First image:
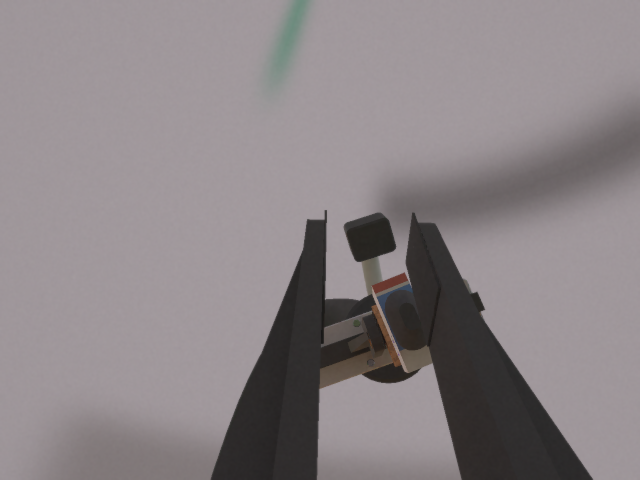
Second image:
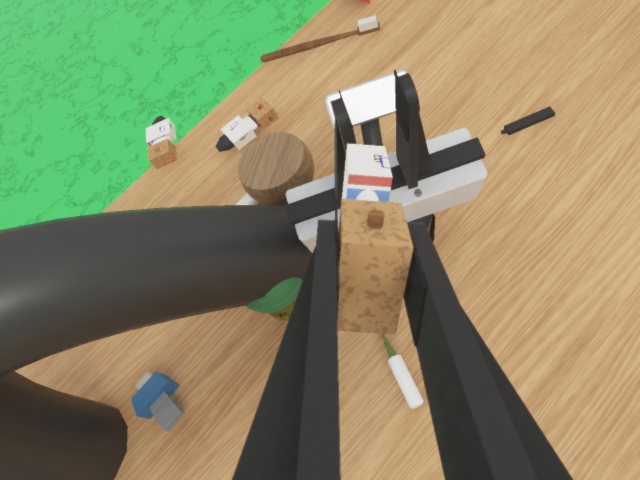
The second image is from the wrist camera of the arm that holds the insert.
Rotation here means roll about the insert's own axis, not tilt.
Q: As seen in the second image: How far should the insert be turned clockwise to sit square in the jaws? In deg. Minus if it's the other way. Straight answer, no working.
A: -2

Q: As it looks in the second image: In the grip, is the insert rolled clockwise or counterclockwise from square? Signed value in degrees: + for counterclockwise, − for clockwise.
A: -2

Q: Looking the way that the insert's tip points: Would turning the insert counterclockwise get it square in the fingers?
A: yes

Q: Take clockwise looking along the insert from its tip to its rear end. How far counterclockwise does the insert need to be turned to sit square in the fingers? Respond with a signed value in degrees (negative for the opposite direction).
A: -2

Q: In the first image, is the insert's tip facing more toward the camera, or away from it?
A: toward
